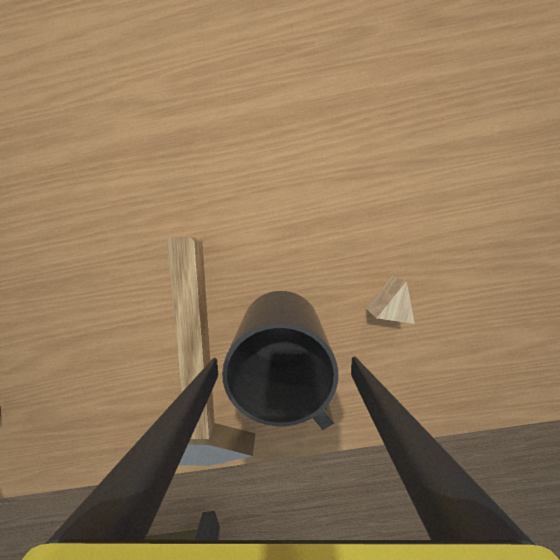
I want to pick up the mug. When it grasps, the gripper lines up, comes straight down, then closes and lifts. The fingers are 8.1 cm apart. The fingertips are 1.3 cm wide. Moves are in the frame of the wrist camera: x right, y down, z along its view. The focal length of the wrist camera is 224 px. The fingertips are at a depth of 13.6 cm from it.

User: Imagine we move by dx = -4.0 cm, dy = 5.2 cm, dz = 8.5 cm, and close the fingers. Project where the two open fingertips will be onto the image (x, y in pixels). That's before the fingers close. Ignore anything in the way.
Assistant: (201, 385) and (283, 385)

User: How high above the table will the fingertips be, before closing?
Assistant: 4.1 cm

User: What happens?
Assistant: A finger hits the mug on the way in.

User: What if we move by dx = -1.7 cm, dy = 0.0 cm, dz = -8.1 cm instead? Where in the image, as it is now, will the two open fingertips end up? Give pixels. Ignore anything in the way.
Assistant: (60, 492) and (388, 492)

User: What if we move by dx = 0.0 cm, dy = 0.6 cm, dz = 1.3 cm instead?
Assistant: (223, 367) and (344, 366)
